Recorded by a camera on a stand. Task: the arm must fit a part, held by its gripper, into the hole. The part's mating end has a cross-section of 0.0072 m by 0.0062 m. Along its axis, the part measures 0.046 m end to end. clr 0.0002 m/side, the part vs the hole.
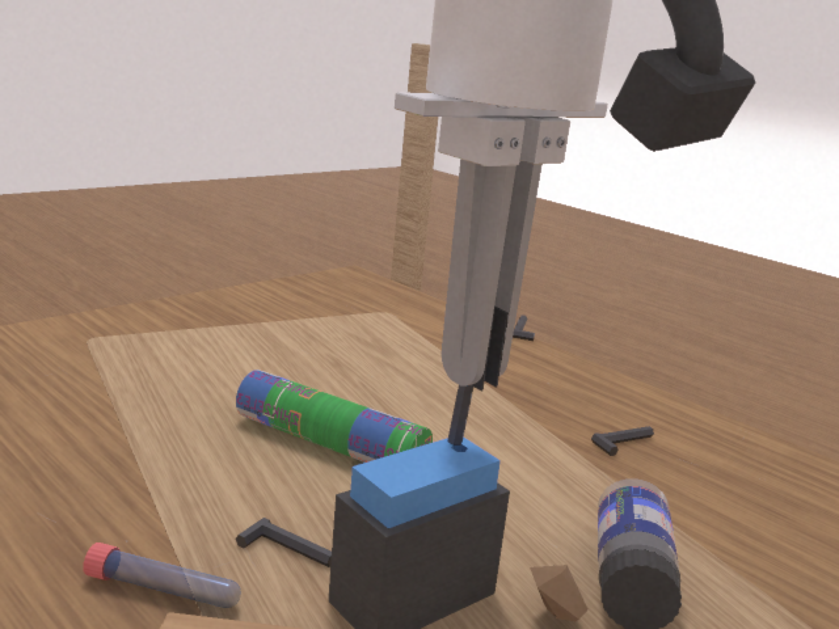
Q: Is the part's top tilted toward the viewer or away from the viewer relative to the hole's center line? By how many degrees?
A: away, 5°

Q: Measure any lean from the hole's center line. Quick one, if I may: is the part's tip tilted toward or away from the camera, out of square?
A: Toward

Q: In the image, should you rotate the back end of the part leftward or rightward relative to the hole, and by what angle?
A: Leftward, 4°

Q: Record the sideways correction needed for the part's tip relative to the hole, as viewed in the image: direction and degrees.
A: Right, 4°
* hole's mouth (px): (459,448)
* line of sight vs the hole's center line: 62°
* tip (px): (454,442)
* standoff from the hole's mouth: 1 mm

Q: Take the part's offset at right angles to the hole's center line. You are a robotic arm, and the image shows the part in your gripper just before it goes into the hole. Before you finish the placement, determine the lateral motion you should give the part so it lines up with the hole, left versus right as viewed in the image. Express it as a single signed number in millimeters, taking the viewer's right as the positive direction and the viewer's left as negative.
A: +2 mm

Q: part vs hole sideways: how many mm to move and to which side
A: 2 mm, right
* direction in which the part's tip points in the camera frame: [-0.18, 0.95, 0.25]
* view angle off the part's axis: 67°

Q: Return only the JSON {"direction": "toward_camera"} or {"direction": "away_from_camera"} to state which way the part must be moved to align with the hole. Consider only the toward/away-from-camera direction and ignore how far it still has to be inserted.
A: {"direction": "toward_camera"}
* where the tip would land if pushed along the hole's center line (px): (454,444)

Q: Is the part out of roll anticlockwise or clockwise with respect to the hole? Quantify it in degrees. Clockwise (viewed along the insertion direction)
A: Hard to tell from this view: somewhere between 17° clockwise and 20° anticlockwise. I'd look again from closer, or from another side.
